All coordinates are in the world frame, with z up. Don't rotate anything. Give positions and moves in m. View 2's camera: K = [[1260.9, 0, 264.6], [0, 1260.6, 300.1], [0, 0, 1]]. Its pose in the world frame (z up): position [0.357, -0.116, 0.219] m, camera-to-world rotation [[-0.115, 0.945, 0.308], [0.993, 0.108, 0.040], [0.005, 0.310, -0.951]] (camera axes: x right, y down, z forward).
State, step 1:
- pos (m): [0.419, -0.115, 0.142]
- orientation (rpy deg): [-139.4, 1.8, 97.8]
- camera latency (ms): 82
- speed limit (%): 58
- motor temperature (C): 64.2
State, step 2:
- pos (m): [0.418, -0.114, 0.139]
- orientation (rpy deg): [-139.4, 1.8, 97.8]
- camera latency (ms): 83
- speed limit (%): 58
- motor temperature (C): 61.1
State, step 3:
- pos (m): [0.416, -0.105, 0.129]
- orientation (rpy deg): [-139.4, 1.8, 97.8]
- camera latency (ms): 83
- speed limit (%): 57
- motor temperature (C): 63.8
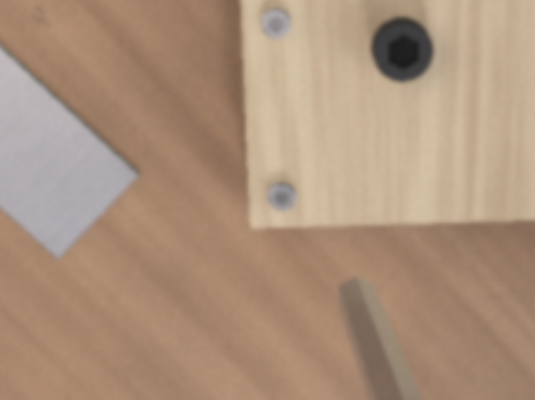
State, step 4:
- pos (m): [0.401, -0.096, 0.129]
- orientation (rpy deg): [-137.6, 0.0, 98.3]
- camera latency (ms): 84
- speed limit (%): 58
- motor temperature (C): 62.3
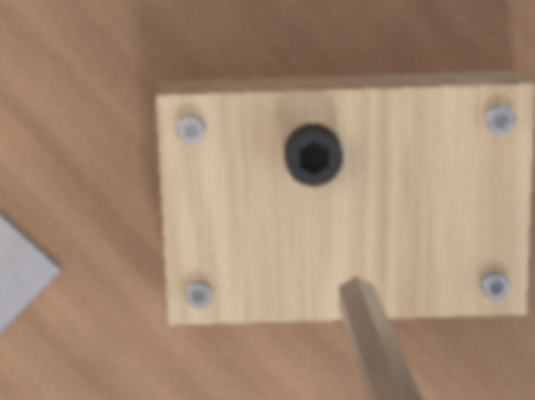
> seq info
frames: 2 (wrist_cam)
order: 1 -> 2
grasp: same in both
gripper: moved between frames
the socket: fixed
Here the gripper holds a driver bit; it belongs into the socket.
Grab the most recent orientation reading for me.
[-137.6, 0.0, 98.3]
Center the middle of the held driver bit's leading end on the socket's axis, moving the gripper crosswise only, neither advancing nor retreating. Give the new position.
[0.395, -0.100, 0.129]
